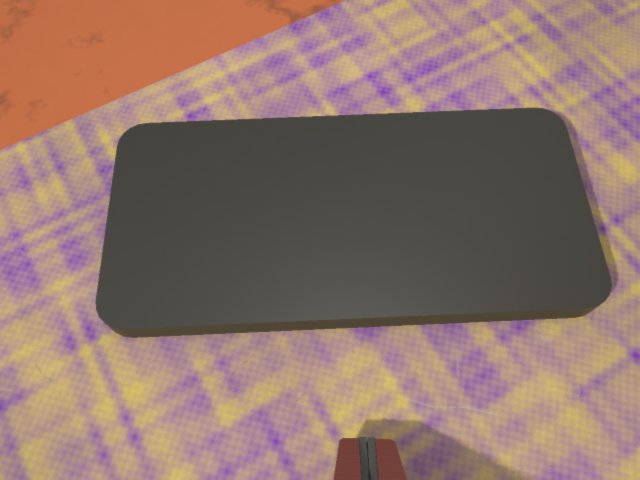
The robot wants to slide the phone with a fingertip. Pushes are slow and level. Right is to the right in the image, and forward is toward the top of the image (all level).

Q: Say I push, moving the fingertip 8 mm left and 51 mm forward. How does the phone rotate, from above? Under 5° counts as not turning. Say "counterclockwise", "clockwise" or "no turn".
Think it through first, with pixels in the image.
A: The push goes from (365, 448) to (331, 259).
In the image, it goes mostly up.
The center of mass is at (348, 214).
The push's line passes left of the center of mass.
Pushing up, left of the center of mass, turns it clockwise.
Answer: clockwise

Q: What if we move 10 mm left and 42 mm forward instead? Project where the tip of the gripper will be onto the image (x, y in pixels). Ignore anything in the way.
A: (325, 286)

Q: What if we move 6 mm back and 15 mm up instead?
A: (371, 470)
